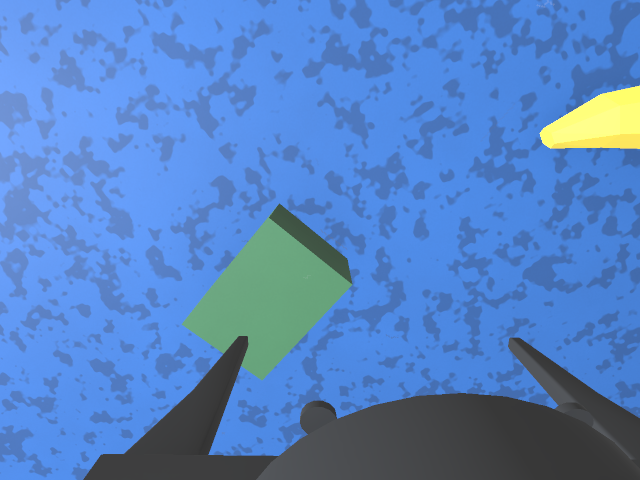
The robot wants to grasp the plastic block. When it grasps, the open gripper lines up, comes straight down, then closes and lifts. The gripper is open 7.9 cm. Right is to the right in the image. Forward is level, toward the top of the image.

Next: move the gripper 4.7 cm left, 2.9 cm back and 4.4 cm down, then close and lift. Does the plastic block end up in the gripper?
No.

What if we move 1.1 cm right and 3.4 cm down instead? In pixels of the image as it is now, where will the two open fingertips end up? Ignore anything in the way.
(294, 293) and (492, 293)

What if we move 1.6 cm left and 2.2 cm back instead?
(203, 400) and (449, 402)
